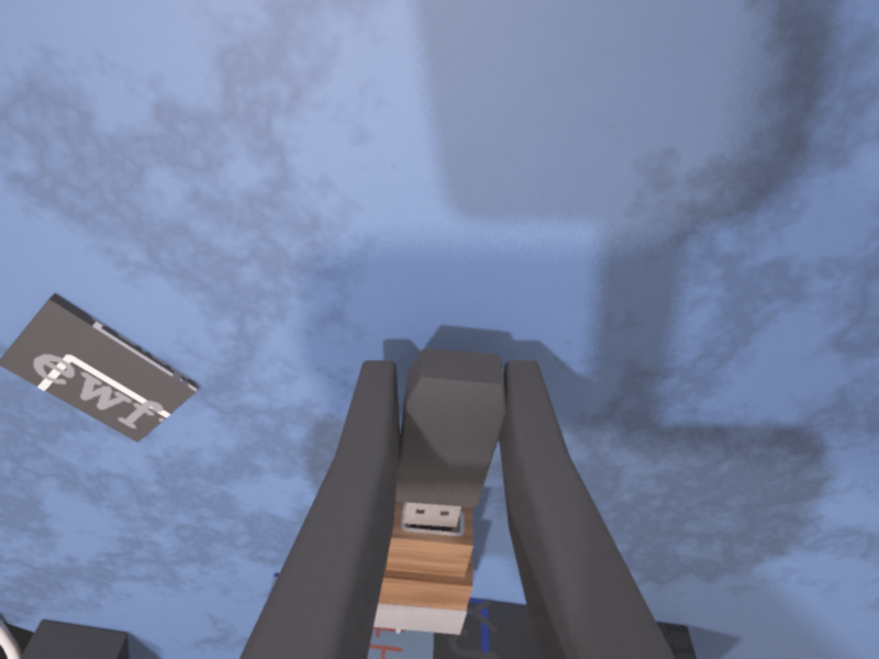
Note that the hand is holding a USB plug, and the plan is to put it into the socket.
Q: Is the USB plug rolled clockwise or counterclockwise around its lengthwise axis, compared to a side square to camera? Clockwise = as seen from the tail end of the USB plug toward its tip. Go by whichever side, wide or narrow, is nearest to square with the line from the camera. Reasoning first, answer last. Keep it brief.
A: Across its tip, its midline runs from x=403, y=514 to x=456, y=518
Square to the camera, that would run from x=403, y=510 to x=456, y=522
So it's rolled about 10° counterclockwise
Answer: counterclockwise
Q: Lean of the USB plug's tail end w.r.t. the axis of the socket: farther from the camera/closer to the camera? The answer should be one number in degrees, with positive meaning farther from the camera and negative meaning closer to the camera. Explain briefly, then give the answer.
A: If it were straight, the USB plug would be seen about 35° from end-on
It's seen about 30° from end-on
Its tail end leans 35 - 30 = 5° closer to the camera, so its tip points farther from the camera
Answer: -5
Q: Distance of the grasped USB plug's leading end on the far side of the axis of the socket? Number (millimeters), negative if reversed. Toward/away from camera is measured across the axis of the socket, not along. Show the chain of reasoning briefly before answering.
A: Tip at x=429, y=516, socket at x=432, y=520
Gap along the axis ≈ 1.6 mm
Pushed straight in, it lands at x=429, y=520
Its miss has a component of 0.7 px closer to the camera
Scale that way ≈ 3.81 px/mm
Offset = 0.7 / 3.81 = 0.2 mm
Answer: -0.2
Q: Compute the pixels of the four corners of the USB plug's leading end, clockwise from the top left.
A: x=403, y=505, x=456, y=509, x=456, y=527, x=402, y=523
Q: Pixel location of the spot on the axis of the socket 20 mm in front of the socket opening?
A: x=444, y=463
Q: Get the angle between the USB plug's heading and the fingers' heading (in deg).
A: 83°
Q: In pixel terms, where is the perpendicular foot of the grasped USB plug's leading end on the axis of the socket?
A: x=433, y=516
